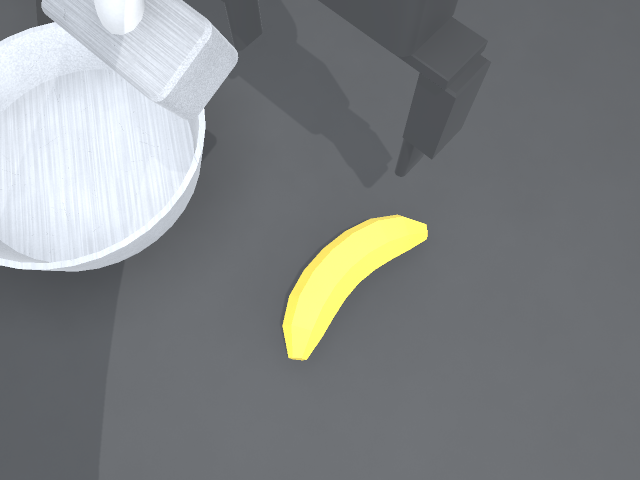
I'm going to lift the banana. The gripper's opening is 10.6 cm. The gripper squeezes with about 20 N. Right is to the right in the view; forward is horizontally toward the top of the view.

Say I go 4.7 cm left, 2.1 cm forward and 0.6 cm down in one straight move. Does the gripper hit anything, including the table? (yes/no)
no
